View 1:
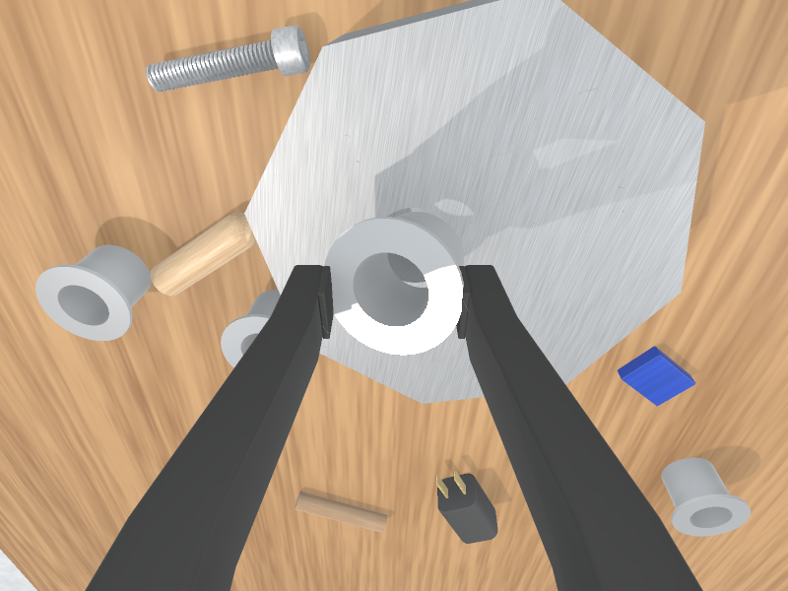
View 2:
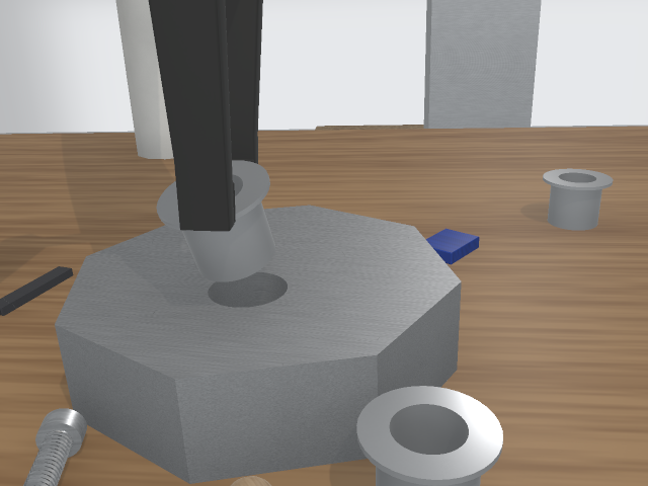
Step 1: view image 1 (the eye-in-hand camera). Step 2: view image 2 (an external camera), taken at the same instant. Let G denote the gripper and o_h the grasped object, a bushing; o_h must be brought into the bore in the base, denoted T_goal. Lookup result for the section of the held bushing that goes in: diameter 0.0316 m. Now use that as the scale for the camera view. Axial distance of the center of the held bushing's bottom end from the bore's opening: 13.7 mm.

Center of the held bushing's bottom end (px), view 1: (418, 256)
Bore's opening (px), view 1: (414, 247)
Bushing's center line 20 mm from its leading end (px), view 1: (401, 277)
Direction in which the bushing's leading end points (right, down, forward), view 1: [0.32, -0.40, 0.86]
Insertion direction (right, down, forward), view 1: [0.07, -0.56, 0.82]
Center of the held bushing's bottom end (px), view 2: (236, 255)
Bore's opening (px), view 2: (247, 288)
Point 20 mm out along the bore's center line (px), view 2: (243, 242)
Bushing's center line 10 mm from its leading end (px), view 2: (229, 235)
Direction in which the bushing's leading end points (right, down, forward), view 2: [0.21, 0.79, 0.58]
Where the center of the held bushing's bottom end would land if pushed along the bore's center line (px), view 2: (239, 286)
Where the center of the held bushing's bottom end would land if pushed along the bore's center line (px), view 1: (419, 238)
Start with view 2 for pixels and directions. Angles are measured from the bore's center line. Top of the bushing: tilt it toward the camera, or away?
Away
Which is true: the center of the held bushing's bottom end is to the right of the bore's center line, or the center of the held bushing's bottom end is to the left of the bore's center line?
Left
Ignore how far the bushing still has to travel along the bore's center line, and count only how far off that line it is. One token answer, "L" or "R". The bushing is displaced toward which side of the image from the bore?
L
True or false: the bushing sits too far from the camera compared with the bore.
True
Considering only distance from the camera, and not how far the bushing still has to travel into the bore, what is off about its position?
It is too far from the camera
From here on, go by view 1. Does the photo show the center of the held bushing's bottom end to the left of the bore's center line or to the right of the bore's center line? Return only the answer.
Right
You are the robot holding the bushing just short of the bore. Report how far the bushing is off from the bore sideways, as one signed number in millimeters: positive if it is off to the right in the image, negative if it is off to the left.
+2 mm
